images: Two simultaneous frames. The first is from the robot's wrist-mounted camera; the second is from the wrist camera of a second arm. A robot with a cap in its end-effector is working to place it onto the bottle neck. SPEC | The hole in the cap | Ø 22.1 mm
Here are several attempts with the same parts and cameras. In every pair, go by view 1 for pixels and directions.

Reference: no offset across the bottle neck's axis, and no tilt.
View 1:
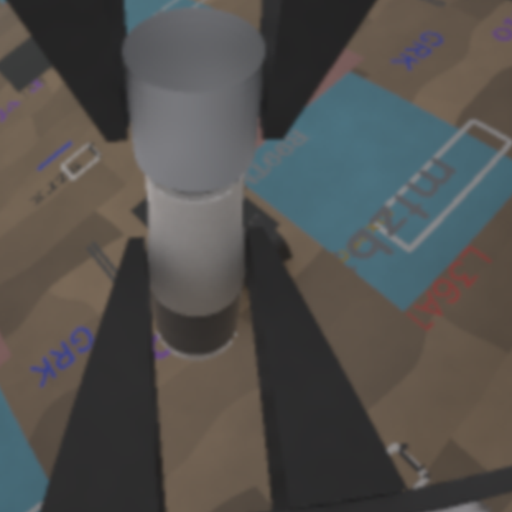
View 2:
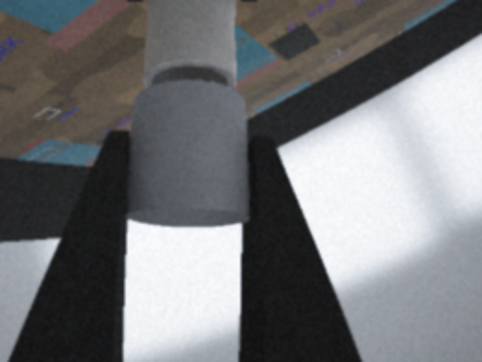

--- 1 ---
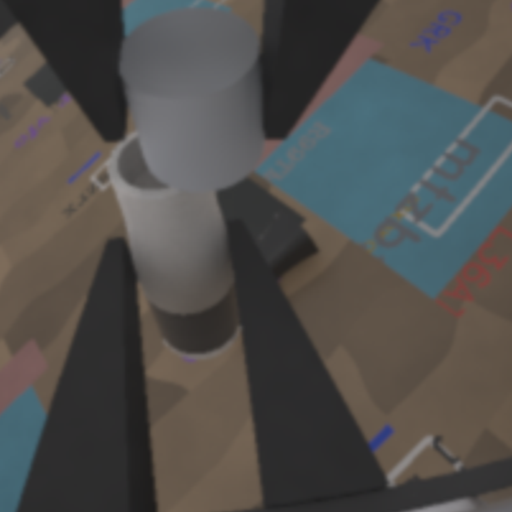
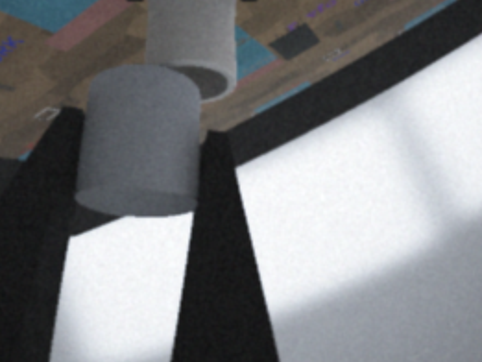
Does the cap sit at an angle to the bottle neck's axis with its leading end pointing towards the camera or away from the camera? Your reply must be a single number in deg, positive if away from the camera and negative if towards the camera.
3

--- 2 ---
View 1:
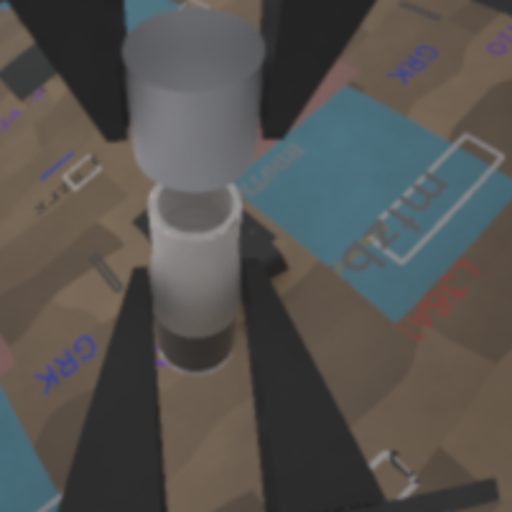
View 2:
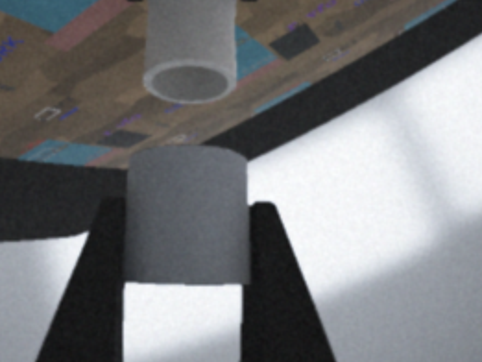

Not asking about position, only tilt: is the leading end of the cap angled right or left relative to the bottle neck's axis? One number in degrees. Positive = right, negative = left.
0

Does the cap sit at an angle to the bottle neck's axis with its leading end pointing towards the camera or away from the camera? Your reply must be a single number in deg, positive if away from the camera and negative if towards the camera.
0

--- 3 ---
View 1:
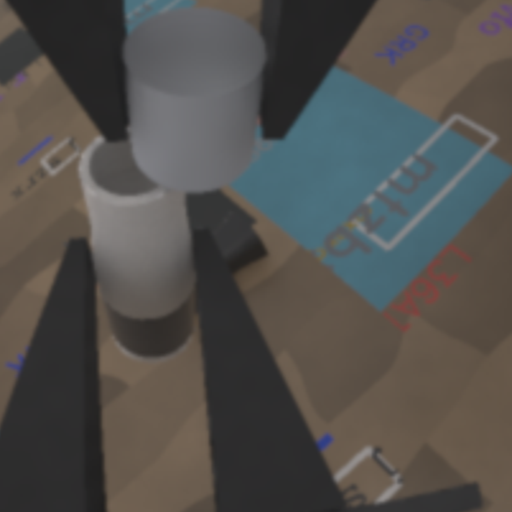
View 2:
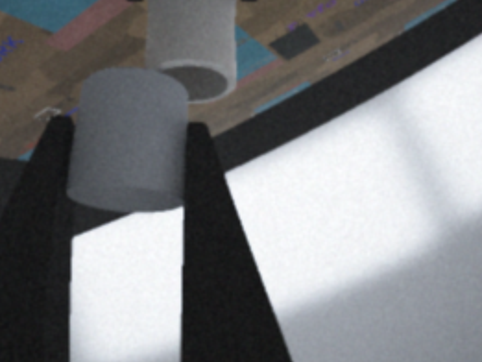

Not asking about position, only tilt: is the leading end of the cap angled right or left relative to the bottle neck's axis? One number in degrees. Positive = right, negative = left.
-1

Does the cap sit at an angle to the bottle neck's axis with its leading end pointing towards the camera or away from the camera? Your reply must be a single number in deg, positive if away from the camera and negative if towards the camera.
2
